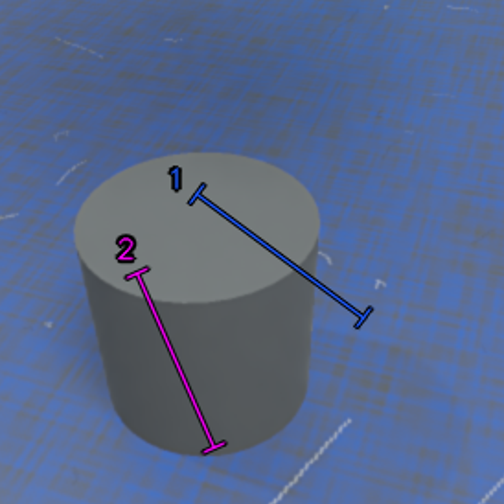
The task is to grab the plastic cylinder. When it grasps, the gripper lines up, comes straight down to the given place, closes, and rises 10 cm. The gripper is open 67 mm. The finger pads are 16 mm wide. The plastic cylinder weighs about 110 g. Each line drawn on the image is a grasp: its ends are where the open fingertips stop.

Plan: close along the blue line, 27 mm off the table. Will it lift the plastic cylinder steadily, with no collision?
No.
